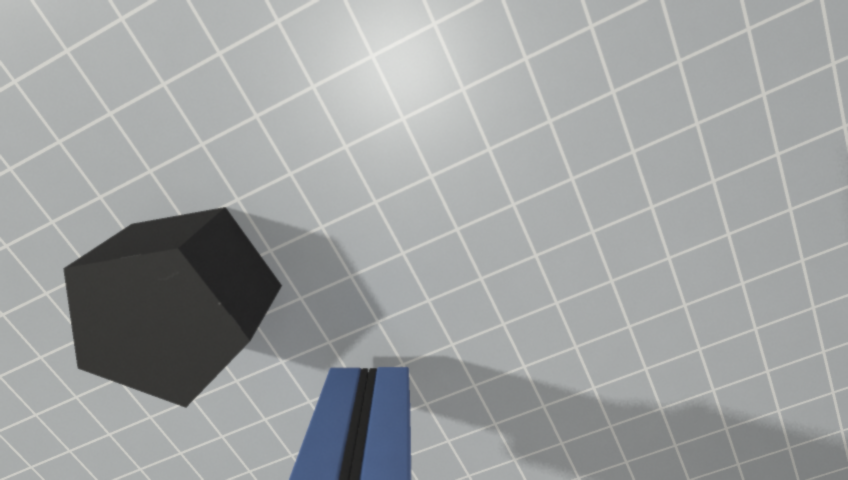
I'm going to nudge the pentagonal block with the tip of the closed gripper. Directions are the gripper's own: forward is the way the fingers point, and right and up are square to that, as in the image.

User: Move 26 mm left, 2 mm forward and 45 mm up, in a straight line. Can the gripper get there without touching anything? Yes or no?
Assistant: No

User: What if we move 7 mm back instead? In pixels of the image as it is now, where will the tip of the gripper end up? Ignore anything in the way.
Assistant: [367, 407]

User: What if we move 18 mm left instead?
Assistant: [298, 389]
